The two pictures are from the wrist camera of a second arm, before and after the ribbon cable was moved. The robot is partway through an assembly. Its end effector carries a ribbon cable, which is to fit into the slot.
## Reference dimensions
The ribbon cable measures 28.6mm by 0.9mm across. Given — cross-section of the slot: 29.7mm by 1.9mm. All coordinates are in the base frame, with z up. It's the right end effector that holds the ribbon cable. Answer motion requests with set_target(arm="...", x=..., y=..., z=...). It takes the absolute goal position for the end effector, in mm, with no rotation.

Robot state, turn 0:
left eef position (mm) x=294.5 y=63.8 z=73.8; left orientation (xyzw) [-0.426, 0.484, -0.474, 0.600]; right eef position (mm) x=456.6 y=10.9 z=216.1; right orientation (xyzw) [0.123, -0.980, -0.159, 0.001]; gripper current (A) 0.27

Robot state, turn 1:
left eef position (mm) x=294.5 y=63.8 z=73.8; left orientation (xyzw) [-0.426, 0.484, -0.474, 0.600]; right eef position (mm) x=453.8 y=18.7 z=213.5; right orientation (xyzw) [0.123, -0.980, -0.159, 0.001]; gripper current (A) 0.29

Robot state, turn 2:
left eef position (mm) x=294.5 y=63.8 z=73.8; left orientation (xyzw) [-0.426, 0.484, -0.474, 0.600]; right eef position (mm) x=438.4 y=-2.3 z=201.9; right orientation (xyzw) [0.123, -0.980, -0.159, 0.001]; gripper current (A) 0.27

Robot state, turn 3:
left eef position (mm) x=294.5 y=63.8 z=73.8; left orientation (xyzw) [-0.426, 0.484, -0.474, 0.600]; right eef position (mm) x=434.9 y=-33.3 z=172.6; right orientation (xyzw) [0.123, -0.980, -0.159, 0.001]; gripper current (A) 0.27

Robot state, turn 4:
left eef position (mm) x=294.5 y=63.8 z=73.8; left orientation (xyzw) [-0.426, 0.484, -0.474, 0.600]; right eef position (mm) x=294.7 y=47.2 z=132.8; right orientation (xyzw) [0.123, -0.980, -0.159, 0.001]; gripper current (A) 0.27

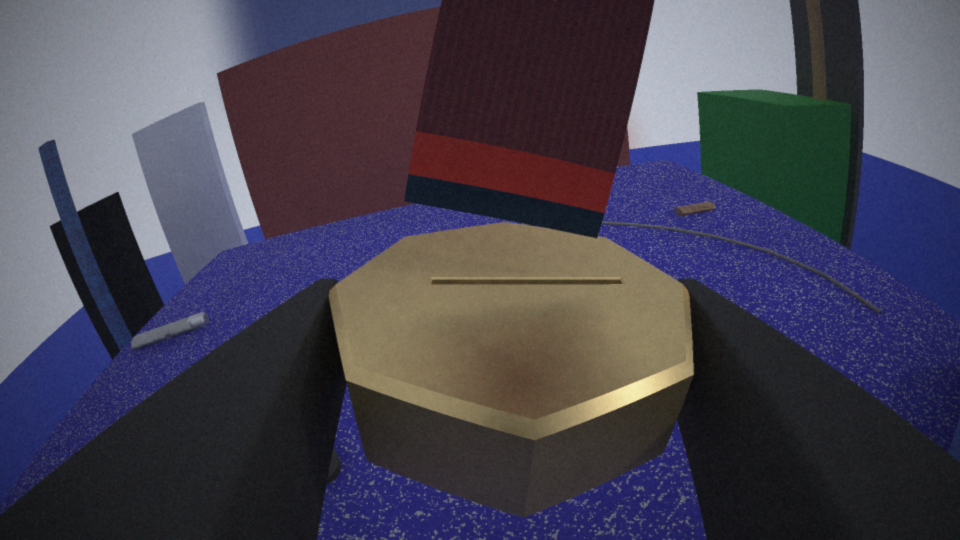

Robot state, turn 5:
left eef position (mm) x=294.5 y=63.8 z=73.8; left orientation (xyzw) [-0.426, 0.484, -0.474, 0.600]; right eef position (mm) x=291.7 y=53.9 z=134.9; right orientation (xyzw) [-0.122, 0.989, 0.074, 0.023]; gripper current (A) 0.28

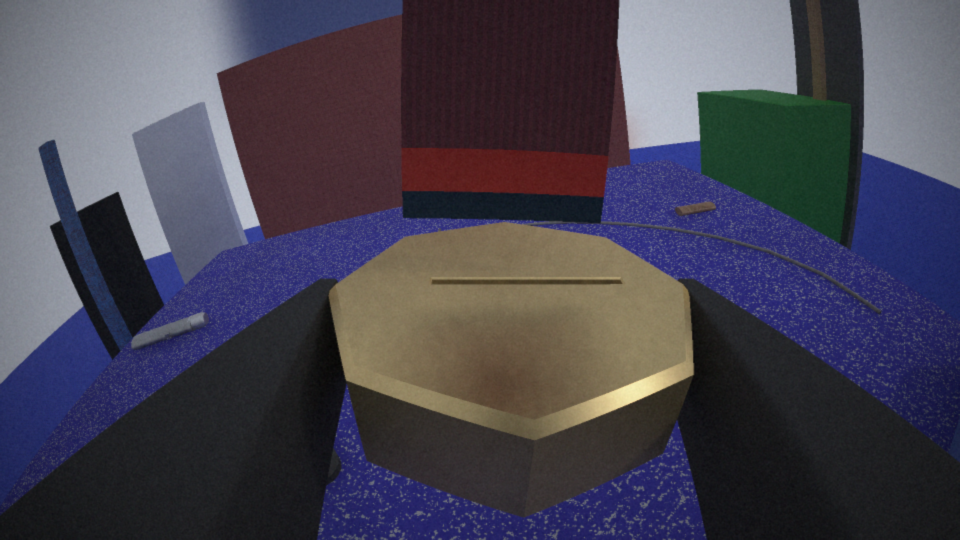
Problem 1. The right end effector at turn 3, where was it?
x=434.9 y=-33.3 z=172.6

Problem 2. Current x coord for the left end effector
294.5 mm

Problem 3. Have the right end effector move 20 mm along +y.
set_target(arm="right", x=291.7, y=73.9, z=134.9)
